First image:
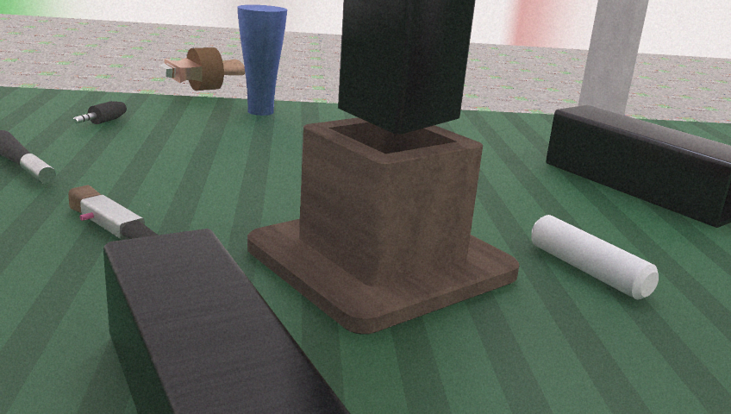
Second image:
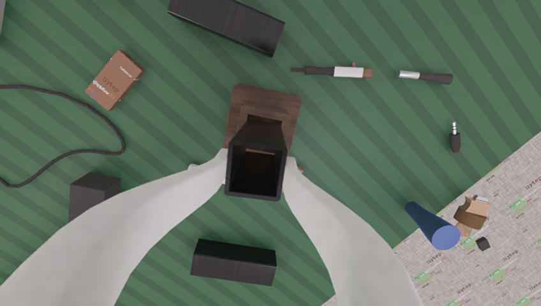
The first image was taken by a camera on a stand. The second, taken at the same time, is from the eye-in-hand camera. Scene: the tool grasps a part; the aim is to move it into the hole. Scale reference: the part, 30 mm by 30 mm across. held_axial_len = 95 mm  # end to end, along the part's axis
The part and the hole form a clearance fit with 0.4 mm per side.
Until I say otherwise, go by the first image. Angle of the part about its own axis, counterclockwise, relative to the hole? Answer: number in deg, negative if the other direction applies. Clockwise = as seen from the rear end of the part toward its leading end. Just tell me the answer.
5
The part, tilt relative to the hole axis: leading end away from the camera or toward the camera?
Away
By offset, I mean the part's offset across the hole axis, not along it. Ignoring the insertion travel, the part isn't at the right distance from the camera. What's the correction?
Bring it closer to the camera.
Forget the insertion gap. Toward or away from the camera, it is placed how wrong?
Too far away from the camera
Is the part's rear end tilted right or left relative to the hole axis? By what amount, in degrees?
0°
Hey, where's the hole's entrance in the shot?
(392, 134)
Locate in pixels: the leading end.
(398, 112)
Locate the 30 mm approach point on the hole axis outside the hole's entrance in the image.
(400, 43)
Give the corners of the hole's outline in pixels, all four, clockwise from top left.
(328, 127), (398, 118), (457, 141), (385, 154)
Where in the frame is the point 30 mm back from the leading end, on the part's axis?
(407, 21)
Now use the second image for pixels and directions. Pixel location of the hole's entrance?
(261, 134)
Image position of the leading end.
(261, 138)
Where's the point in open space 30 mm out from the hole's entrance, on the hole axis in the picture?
(262, 143)
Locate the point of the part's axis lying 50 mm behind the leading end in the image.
(259, 152)
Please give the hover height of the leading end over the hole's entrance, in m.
0.0073 m
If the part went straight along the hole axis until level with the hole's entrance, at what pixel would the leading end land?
(261, 136)
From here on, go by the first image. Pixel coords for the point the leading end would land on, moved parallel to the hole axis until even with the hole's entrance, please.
(396, 133)
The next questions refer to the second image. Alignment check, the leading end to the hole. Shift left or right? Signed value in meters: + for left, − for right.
-0.0001
